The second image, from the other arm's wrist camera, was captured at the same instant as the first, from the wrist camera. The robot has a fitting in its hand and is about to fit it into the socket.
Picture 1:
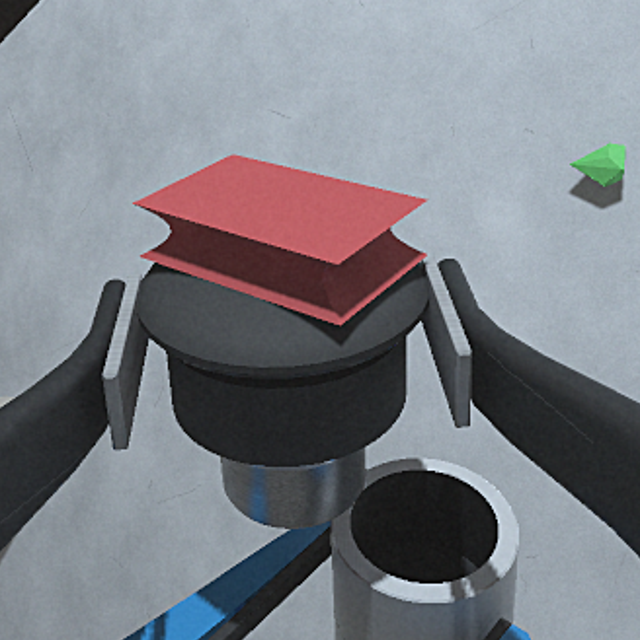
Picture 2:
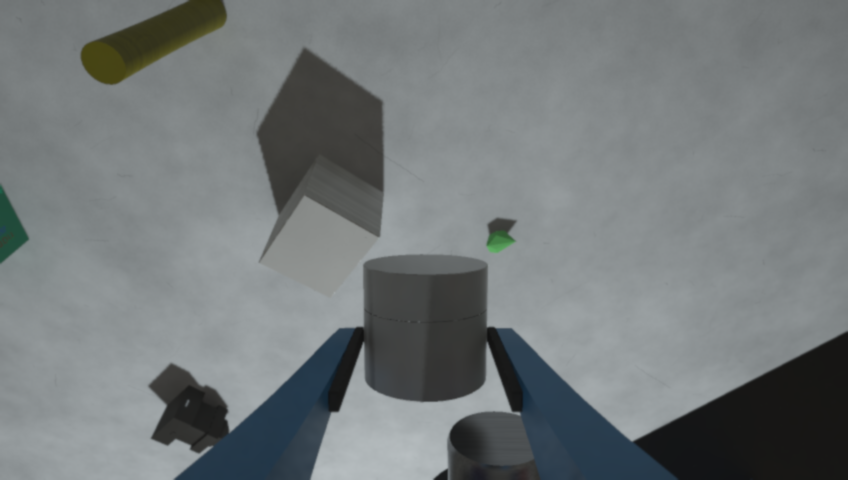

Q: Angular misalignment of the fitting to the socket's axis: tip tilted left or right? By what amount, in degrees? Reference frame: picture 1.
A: 0°
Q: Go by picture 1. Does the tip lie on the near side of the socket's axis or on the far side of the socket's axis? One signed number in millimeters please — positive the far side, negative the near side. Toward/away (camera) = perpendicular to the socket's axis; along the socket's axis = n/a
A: 0.4
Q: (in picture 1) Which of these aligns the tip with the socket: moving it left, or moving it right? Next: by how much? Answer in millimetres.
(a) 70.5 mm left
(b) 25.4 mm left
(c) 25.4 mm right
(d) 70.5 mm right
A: c
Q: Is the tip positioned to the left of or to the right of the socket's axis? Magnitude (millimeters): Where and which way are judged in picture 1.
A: Left, 25.4 mm
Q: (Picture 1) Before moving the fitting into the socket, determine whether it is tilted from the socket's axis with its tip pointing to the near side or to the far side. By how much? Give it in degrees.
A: Near side, 3°
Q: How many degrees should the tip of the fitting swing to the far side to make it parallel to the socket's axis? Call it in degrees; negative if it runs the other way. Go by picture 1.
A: 3
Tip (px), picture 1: (294, 478)
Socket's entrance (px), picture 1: (423, 522)
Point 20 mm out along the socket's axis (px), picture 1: (424, 445)
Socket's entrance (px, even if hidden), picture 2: (425, 375)
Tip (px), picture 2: (497, 435)
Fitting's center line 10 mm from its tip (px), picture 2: (497, 468)
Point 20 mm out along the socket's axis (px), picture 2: (425, 436)
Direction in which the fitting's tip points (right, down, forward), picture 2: [-0.03, -0.99, -0.15]
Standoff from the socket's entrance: 11.2 mm
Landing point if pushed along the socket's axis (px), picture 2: (498, 397)
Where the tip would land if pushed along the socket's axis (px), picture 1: (297, 520)
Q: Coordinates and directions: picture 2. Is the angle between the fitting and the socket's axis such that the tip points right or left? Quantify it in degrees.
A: Left, 2°
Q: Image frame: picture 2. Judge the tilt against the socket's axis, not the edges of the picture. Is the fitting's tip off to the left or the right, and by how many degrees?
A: The left, 2°
